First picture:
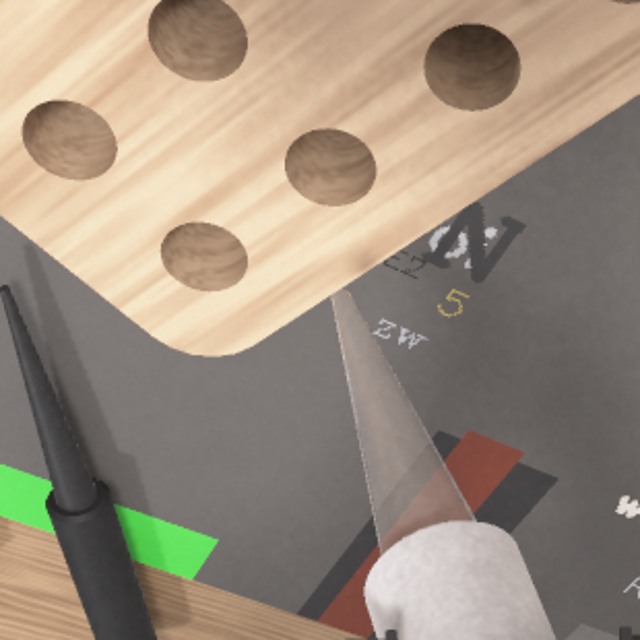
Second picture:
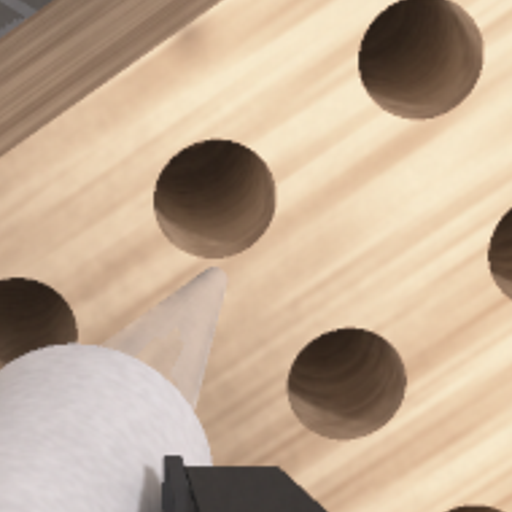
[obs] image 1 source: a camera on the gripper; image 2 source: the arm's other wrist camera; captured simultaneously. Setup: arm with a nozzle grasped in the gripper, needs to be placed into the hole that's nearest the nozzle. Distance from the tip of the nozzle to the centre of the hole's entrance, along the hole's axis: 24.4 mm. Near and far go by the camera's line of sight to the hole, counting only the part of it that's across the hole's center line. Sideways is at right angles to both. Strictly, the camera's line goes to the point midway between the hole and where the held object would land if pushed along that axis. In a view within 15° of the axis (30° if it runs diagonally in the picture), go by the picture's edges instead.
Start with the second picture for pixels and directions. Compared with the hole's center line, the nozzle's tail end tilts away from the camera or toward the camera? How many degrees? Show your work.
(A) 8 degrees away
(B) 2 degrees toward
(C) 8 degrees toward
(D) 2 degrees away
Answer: Tip at x=214, y=279
30 mm back along its center line: x=129, y=402
If it were straight, that would be at x=267, y=419
The difference has a component of 58.9 px toward the camera
At about 14.62 px/mm, that's 58.9 / 14.62 = 4.0 mm
Its tail end leans asin(4.0 / 30) = 8° that way, so its tip points away from the camera
Answer: C
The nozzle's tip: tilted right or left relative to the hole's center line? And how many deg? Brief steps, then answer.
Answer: Tip at x=214, y=279
30 mm back along its center line: x=129, y=402
If it were straight, that would be at x=267, y=419
The difference has a component of 121.1 px left
At about 15.7 px/mm, that's 121.1 / 15.7 = 7.7 mm
Its tail end leans asin(7.7 / 30) = 15° that way, so its tip points right
Answer: Right, 15 degrees
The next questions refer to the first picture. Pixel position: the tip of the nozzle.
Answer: x=340, y=296
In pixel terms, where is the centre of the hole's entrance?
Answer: x=330, y=168
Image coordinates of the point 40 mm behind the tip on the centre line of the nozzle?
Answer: x=437, y=562
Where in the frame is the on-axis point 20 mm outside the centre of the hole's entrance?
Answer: x=318, y=272
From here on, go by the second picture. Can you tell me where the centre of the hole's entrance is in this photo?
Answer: x=215, y=199
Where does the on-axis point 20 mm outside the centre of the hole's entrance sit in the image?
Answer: x=242, y=263
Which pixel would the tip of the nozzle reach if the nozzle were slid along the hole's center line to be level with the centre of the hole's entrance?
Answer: x=184, y=200
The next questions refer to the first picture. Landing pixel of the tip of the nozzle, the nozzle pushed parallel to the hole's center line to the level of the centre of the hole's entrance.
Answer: x=353, y=167
